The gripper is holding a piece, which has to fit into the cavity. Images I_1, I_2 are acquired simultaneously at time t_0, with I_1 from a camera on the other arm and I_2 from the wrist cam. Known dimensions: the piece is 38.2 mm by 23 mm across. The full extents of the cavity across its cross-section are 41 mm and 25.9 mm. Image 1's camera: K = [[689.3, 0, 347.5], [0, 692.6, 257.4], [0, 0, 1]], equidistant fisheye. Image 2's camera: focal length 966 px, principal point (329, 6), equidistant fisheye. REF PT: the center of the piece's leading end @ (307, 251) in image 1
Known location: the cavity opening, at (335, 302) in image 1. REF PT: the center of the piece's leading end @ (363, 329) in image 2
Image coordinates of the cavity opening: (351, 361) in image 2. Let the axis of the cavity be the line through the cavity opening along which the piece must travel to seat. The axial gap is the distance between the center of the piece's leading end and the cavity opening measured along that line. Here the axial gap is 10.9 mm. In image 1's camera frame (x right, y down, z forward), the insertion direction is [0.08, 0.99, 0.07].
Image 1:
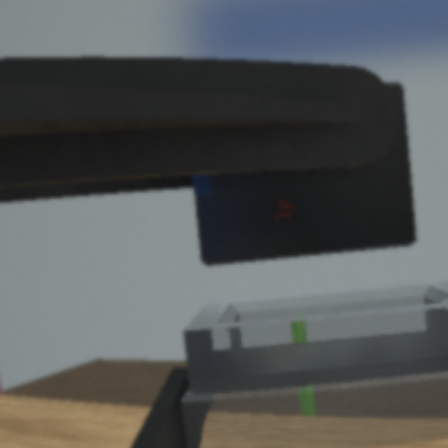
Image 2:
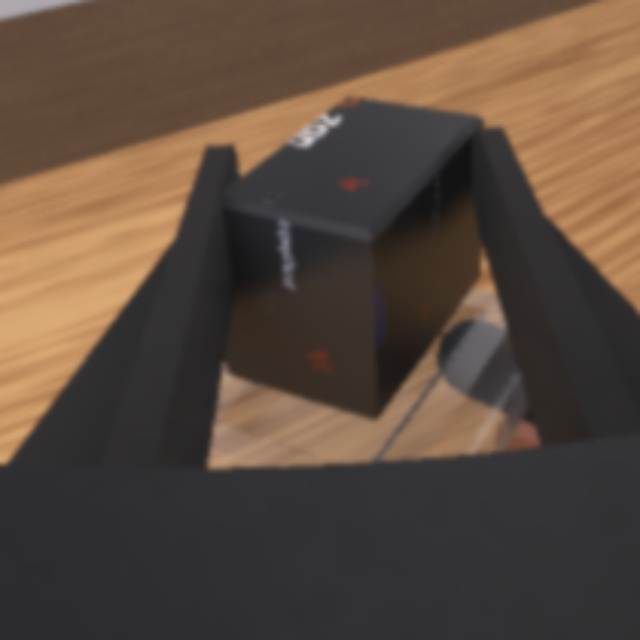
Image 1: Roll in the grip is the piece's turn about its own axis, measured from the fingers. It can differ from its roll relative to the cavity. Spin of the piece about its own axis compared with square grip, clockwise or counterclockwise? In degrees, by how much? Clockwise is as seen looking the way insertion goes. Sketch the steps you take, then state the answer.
Across its leading end, its midline runs from (212, 260) to (400, 241)
Square in the fingers, that would run from (220, 264) to (382, 240)
So it's rolled about 28° clockwise
Answer: clockwise, 28 degrees

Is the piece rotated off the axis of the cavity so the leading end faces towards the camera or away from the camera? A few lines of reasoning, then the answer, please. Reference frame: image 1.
If it were straight, the piece would be seen about 87° from end-on
It's seen about 85° from end-on
Its rear end leans 87 - 85 = 2° towards the camera, so its leading end points away from the camera
Answer: away

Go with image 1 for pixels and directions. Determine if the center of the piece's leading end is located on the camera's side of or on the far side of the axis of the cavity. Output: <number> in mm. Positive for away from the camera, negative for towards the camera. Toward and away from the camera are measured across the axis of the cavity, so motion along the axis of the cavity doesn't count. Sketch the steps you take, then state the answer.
Image 1: leading end at (307, 251), cavity at (335, 302)
Image 2: leading end at (363, 329), cavity at (351, 361)
Let g be the gap along the axis, d the offset away from image 1's camera, and s the offset to the right in image 1
s ≈ -4.7 mm
In image 1 it looks 10.1 mm out along the axis: 0.99 g + 0.13 d = 10.1
In image 2 it looks 2.1 mm across the axis (right is positive): -0.84 d + 0.54 s = 2.1
Solving: g = 10.9 mm, d = -5.5 mm
Answer: -5.5
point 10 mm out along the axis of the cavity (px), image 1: (331, 252)
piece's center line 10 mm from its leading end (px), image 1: (302, 198)
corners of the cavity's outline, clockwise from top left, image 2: (212, 411), (340, 285), (473, 313), (364, 459)
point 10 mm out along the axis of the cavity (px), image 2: (347, 310)
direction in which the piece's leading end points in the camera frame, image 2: [0.04, 0.96, 0.28]
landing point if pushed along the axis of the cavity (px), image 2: (366, 386)
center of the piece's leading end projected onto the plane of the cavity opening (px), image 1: (312, 308)

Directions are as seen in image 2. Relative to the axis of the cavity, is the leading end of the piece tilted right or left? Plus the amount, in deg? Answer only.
left, 1 degree

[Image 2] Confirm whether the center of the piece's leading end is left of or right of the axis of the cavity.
right

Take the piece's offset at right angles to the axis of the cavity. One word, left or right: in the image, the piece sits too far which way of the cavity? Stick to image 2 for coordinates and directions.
right

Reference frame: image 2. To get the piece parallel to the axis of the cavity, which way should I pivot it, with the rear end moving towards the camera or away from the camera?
away

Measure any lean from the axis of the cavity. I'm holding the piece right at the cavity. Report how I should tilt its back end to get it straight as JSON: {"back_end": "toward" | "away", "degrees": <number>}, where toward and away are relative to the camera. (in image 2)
{"back_end": "away", "degrees": 2}
